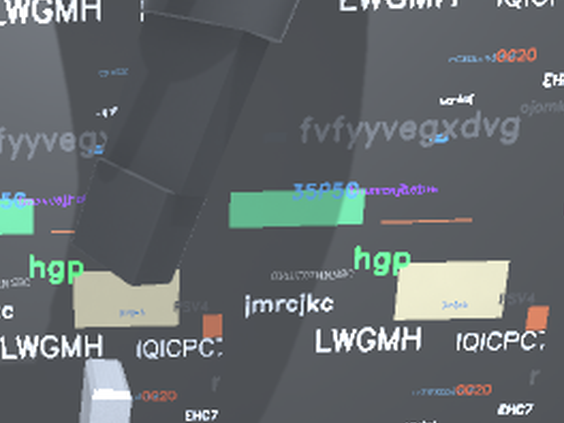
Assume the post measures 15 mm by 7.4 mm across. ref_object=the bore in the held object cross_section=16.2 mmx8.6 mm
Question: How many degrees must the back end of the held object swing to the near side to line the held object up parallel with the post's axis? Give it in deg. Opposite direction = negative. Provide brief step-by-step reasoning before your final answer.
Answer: If it were straight, the held object would be seen about 74° from end-on
It's seen about 71° from end-on
Its back end leans 74 - 71 = 3° to the near side, so its leading end points to the far side
Answer: -3
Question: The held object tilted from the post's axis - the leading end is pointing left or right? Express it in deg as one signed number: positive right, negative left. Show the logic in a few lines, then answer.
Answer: Leading end at [119, 263]
30 mm back along its center line: [173, 114]
If it were straight, that would be at [136, 107]
The difference has a component of 36.7 px right
At about 5.57 px/mm, that's 36.7 / 5.57 = 6.6 mm
Its back end leans asin(6.6 / 30) = 13° that way, so its leading end points left
Answer: -13
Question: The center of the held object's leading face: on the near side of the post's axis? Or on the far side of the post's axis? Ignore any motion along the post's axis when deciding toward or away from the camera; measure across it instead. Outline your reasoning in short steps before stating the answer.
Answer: Leading end at [119, 263], post at [107, 374]
Gap along the axis ≈ 18.3 mm
Pushed straight on, it lands at [110, 344]
Its miss has a component of 30.0 px to the far side
Scale that way ≈ 2.1 px/mm
Offset = 30.0 / 2.1 = 14.3 mm
Answer: far side
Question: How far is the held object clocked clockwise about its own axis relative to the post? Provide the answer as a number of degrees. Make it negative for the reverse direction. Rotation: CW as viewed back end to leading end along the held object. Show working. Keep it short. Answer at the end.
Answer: Across its leading end, its midline runs from [90, 243] to [152, 285]
Matched to the post, that would run from [114, 247] to [125, 282]
So it's rolled about 36° counterclockwise
Answer: -36
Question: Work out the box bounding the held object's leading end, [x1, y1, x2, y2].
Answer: [69, 243, 172, 287]
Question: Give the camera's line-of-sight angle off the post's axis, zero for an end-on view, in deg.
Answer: 63°
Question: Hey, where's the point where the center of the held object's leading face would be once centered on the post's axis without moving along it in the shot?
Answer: [117, 284]
